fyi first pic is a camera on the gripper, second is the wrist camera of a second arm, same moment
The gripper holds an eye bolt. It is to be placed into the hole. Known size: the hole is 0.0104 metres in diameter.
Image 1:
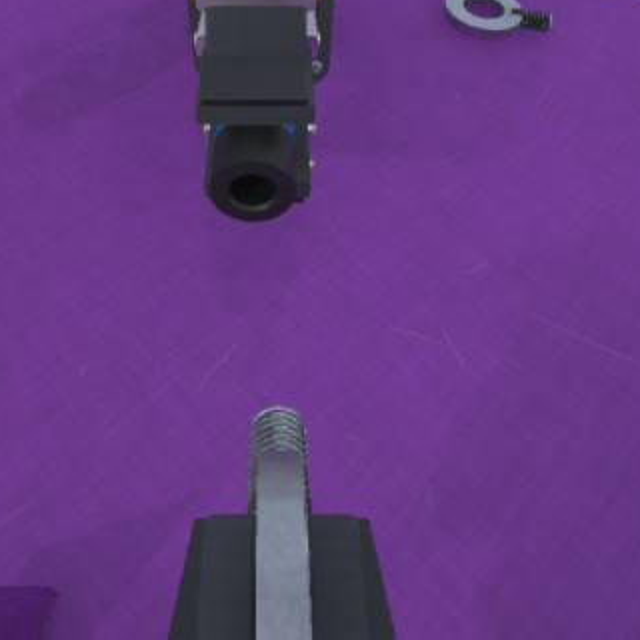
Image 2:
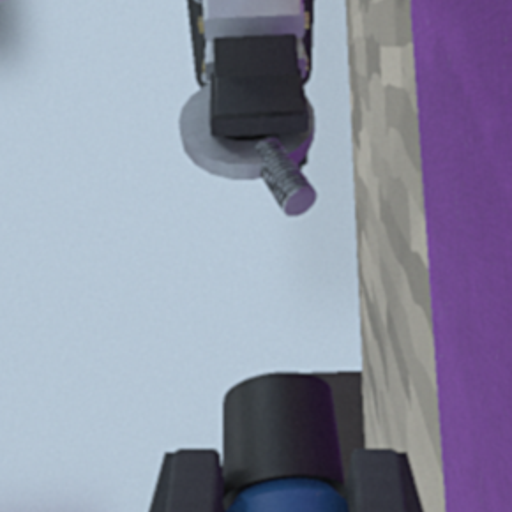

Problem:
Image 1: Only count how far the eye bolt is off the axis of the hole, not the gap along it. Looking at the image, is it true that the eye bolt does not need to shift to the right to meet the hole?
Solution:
Yes
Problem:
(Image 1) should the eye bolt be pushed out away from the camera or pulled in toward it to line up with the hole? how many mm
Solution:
pulled in toward the camera, 9.0 mm
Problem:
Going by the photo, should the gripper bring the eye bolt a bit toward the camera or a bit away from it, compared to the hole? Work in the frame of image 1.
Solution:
A bit toward the camera, 9.0 mm.
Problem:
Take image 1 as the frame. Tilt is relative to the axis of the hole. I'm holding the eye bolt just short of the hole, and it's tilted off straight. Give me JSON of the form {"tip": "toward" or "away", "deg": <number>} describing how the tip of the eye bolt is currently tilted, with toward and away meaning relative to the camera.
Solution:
{"tip": "away", "deg": 22}
